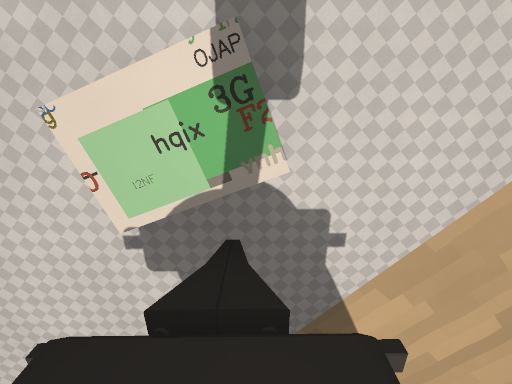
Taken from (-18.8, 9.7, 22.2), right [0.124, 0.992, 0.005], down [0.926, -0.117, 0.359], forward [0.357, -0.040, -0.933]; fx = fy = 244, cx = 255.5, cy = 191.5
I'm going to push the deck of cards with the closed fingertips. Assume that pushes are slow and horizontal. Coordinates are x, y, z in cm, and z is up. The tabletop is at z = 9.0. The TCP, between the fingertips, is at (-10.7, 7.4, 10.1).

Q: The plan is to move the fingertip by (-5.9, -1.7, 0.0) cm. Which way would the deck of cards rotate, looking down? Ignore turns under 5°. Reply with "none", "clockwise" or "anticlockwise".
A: none
